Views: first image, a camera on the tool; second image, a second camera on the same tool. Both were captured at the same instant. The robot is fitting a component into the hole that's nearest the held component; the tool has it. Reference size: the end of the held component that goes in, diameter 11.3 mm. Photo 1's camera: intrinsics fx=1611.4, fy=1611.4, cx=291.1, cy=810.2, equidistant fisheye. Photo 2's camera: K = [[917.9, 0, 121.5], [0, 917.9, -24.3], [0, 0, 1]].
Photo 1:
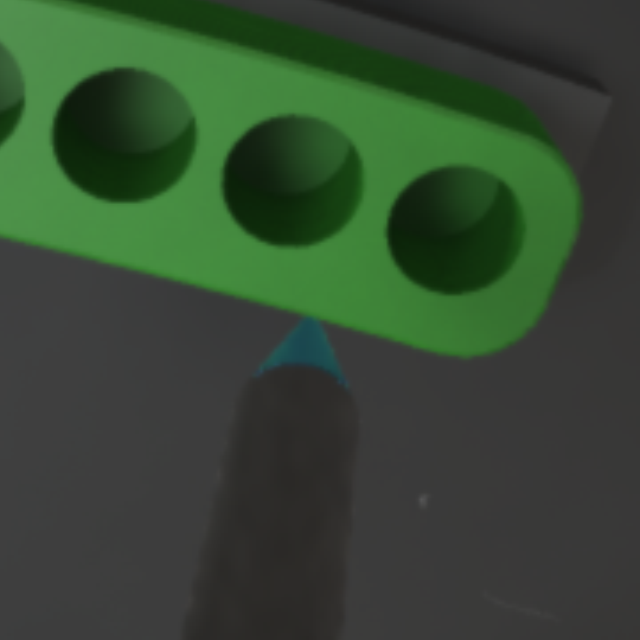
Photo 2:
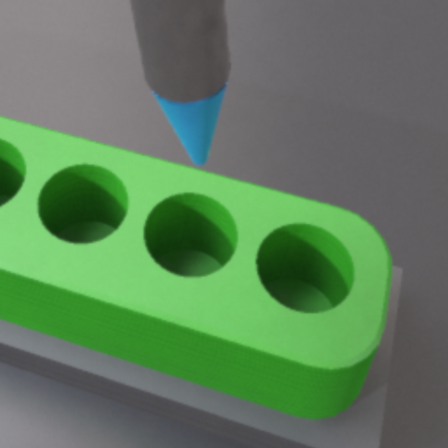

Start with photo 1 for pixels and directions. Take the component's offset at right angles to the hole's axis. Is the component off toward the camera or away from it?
away
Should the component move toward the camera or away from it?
toward
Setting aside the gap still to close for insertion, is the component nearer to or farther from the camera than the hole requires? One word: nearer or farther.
farther
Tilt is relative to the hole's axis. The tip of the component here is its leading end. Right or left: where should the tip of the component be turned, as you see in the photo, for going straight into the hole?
left
